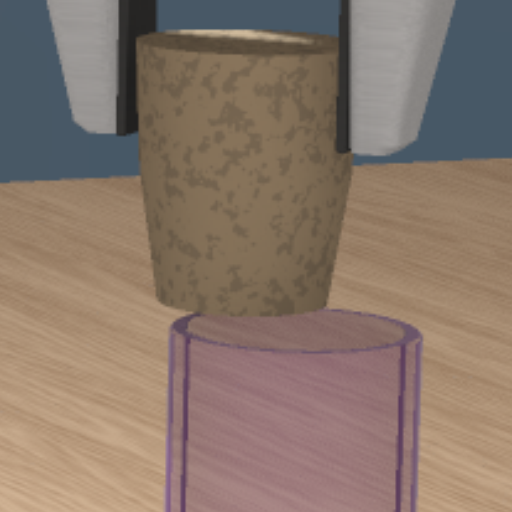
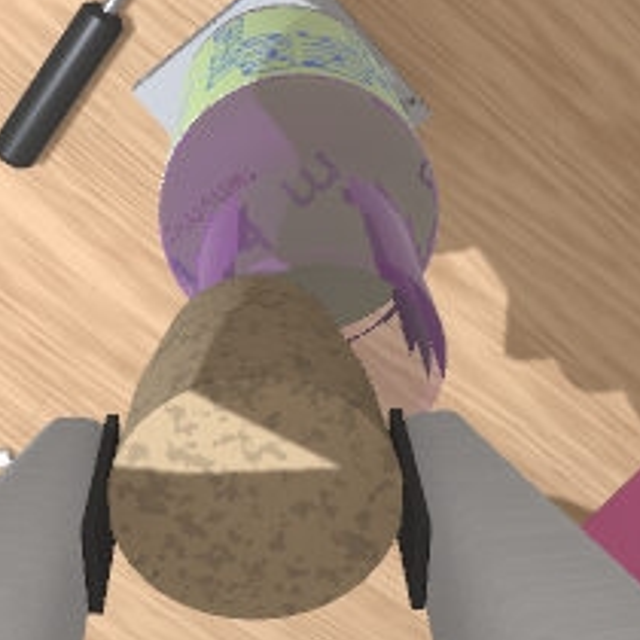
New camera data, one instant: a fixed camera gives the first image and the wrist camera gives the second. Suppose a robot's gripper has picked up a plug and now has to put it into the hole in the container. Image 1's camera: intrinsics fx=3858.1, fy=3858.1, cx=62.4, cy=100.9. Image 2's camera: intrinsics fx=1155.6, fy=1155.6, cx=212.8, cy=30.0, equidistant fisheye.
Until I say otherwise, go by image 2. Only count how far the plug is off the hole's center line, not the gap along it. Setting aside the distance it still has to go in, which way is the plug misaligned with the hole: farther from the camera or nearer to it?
Nearer
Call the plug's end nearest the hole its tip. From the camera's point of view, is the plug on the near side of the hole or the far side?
The near side.
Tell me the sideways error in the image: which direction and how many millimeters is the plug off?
Left, 8 mm
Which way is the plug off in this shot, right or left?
It's off to the left.
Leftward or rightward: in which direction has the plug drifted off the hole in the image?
Leftward
